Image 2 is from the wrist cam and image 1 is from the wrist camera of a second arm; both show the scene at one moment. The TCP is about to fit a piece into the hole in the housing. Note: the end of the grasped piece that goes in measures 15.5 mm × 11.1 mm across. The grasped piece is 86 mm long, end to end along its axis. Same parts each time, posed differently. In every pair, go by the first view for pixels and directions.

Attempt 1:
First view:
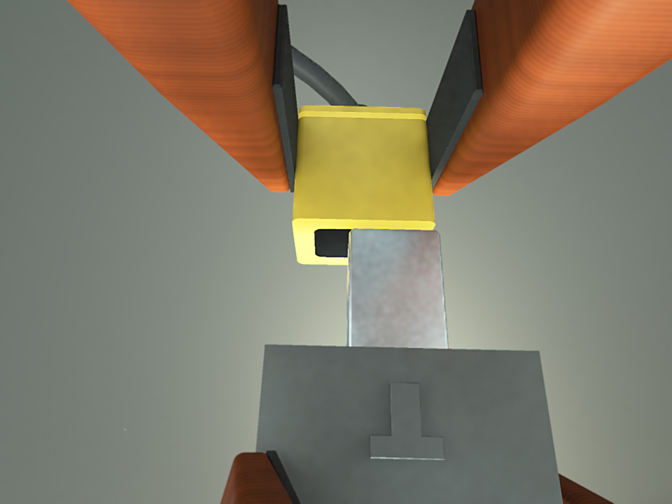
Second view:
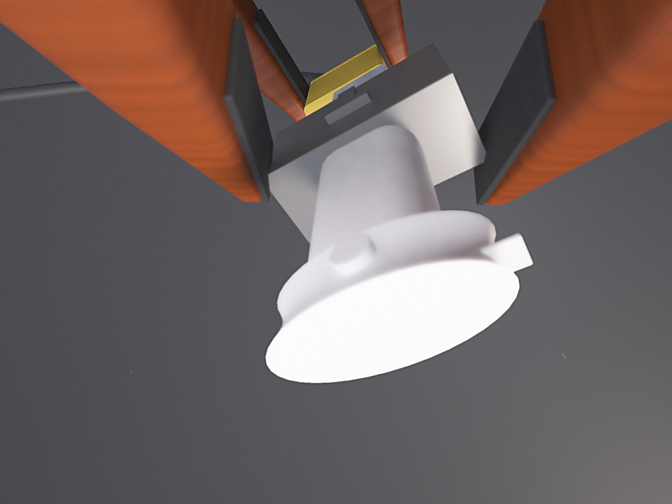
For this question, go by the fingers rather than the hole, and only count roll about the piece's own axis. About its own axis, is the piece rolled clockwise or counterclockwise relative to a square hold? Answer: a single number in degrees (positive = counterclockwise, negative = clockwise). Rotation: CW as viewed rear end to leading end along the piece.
31
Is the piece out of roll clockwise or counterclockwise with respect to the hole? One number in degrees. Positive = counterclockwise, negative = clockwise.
1
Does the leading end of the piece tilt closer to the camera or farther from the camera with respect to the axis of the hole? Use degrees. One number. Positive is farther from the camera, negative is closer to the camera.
0
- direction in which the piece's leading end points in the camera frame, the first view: [0.02, -0.92, 0.40]
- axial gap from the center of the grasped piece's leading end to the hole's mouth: 2 mm

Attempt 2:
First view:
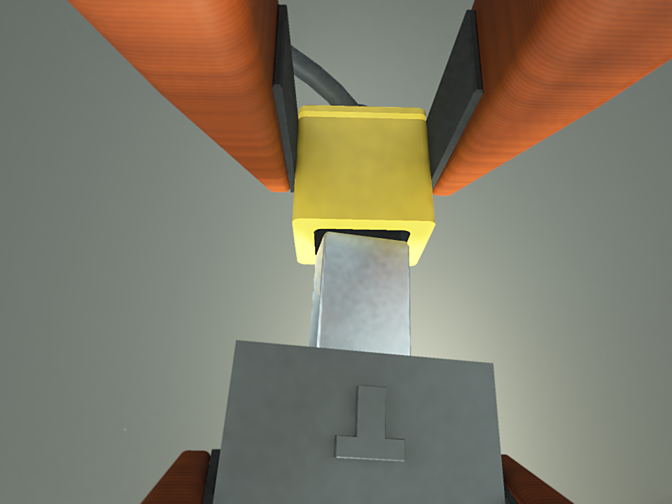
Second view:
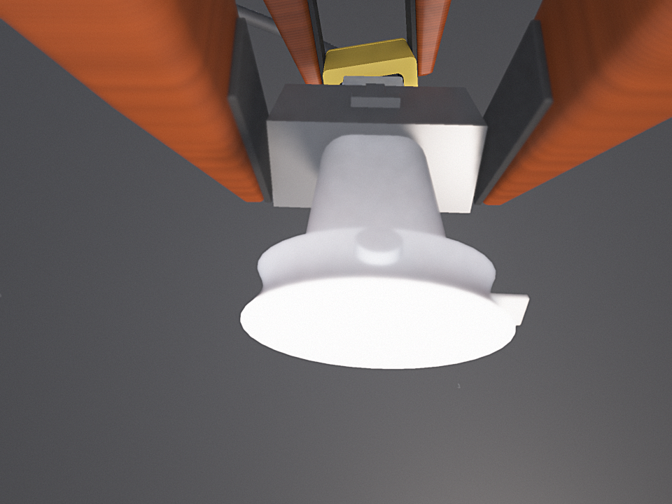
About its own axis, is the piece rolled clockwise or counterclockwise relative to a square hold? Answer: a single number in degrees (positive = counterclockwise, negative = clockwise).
0
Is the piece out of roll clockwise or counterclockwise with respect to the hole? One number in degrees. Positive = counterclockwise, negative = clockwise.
-9
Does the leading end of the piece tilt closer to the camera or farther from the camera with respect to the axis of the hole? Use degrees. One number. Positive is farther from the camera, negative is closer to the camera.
0
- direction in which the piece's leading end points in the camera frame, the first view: [0.05, -0.91, 0.40]
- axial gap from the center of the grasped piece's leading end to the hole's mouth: 2 mm

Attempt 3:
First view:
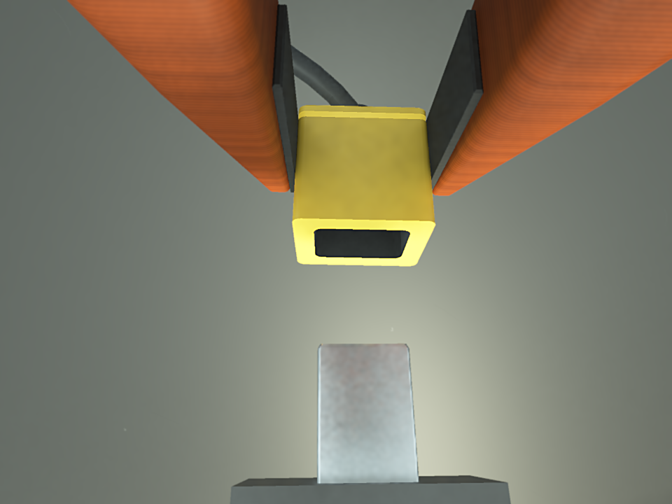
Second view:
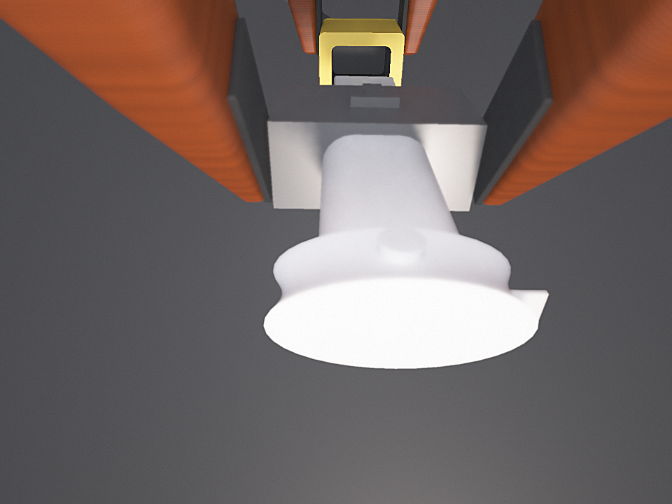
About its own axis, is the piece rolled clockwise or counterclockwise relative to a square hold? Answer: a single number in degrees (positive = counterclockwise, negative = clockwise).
-1
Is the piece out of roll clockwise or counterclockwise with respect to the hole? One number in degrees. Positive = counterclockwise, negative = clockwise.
-1
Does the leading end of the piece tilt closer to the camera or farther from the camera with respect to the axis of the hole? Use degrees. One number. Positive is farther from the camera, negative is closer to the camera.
0
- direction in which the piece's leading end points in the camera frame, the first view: [-0.01, -0.92, 0.39]
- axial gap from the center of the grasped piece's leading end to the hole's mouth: 20 mm

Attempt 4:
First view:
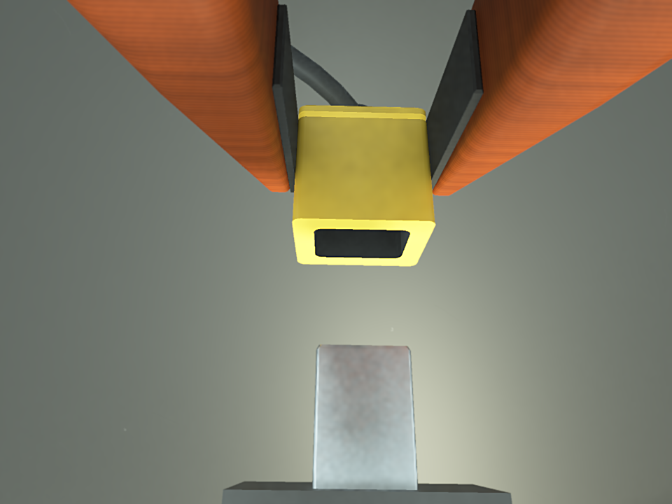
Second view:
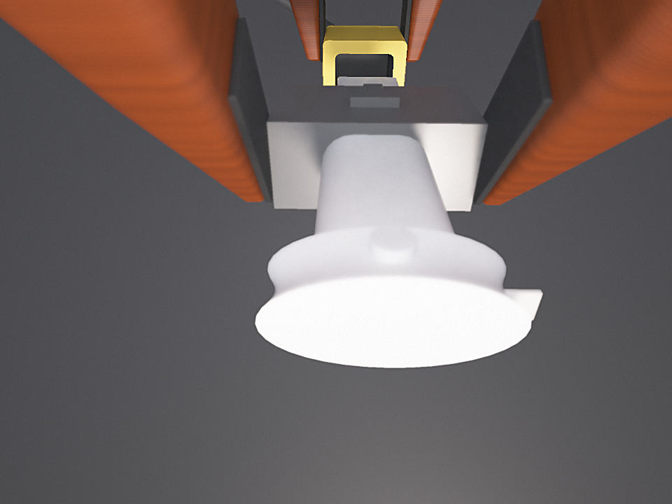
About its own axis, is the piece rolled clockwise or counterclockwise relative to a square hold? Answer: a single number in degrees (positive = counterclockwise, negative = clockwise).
0
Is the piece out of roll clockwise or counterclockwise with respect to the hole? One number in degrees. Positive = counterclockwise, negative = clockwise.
0
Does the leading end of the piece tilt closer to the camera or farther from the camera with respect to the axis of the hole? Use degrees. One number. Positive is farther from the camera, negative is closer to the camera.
0
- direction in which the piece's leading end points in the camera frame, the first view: [0.01, -0.92, 0.40]
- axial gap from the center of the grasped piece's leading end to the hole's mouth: 20 mm

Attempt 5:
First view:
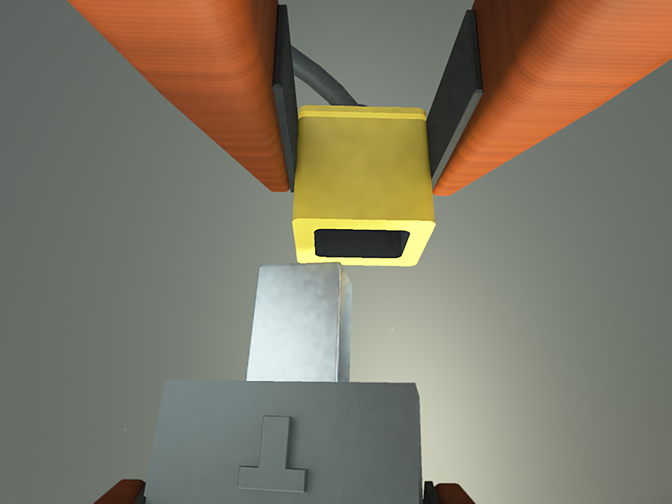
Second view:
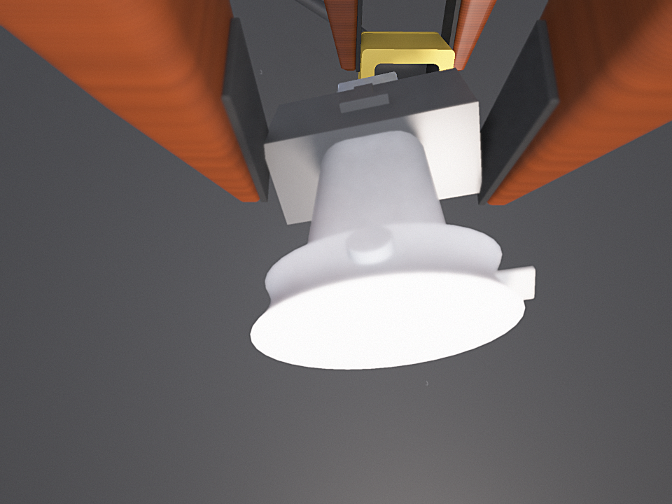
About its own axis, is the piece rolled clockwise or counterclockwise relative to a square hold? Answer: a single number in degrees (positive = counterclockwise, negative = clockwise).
13
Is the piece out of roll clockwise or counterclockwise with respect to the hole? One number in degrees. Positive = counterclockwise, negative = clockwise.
13
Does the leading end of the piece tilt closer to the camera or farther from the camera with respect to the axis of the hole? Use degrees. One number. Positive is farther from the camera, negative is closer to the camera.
0
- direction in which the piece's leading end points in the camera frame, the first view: [0.04, -0.92, 0.40]
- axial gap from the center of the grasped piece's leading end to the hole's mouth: 6 mm
